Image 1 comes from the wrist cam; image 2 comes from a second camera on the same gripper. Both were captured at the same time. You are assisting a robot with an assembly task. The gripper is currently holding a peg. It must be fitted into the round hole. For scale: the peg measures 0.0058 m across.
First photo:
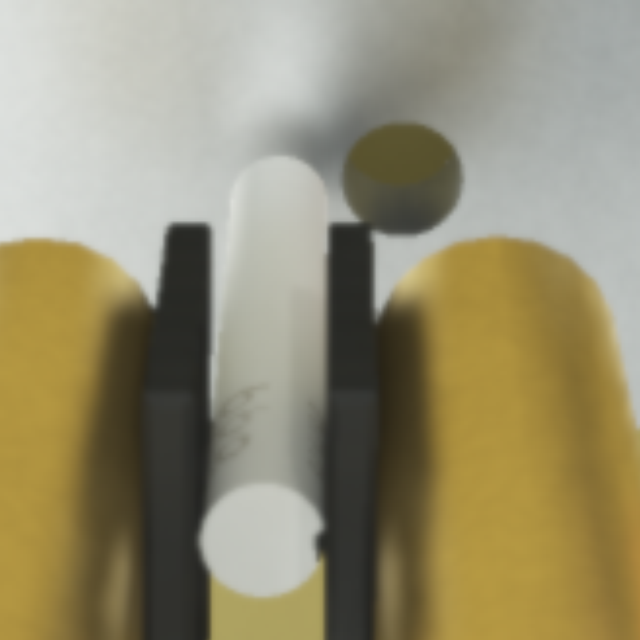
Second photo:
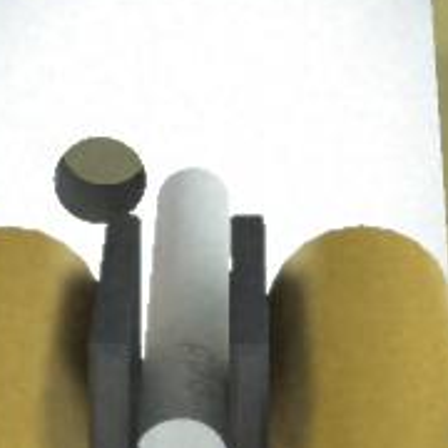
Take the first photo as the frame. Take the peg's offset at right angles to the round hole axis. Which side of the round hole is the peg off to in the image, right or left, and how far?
Left, 7.6 mm
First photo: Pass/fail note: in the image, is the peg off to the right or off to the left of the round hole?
Off to the left
